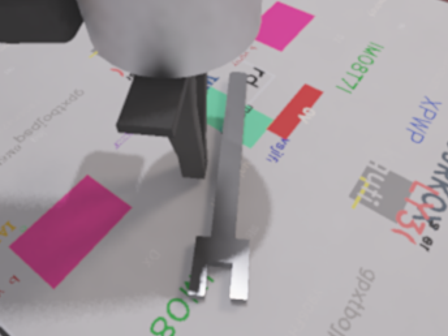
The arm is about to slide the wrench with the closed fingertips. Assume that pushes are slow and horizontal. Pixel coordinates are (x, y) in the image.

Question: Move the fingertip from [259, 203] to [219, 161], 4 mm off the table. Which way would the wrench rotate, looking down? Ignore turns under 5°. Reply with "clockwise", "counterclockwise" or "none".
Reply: none
